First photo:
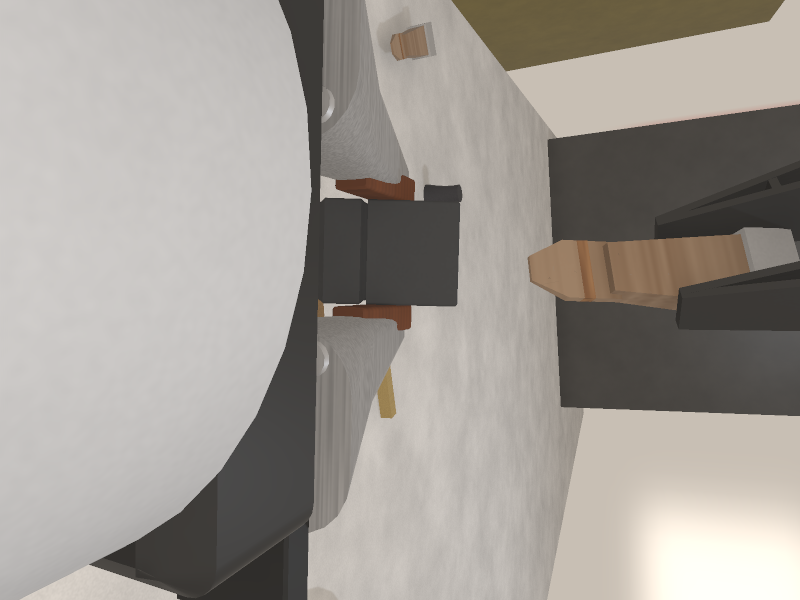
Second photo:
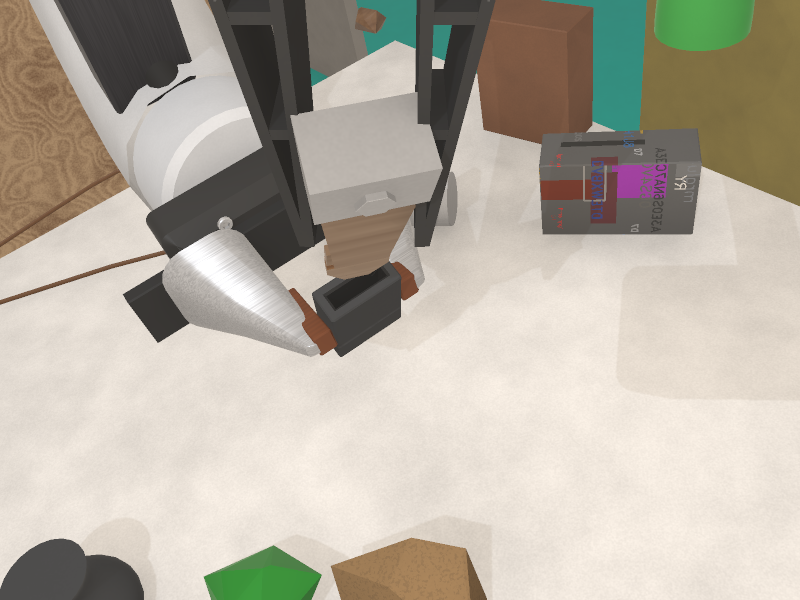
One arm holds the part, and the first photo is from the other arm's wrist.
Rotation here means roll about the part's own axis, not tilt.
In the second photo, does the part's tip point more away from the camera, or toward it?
away
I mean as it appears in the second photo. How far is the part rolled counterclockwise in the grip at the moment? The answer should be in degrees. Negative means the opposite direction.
14
